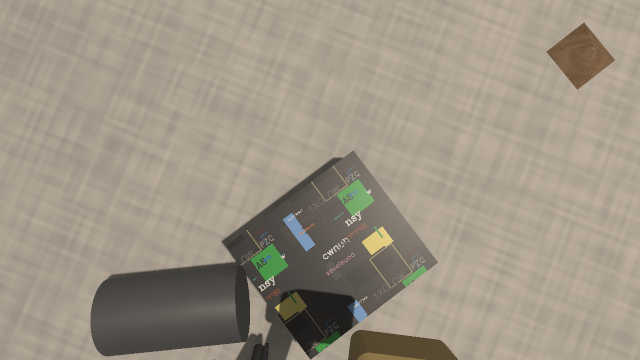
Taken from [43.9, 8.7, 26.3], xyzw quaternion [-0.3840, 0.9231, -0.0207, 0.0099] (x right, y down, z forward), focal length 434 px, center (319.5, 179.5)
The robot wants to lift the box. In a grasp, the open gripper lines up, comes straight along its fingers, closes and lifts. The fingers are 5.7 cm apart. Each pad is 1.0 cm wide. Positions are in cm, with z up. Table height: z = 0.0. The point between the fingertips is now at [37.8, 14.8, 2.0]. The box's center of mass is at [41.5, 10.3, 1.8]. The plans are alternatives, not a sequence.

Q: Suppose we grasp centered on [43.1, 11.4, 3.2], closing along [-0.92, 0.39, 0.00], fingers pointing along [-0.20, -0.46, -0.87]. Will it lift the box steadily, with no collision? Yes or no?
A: No

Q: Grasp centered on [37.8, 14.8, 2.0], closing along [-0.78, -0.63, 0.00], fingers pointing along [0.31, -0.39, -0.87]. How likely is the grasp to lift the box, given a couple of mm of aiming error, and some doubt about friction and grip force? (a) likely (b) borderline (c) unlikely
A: c
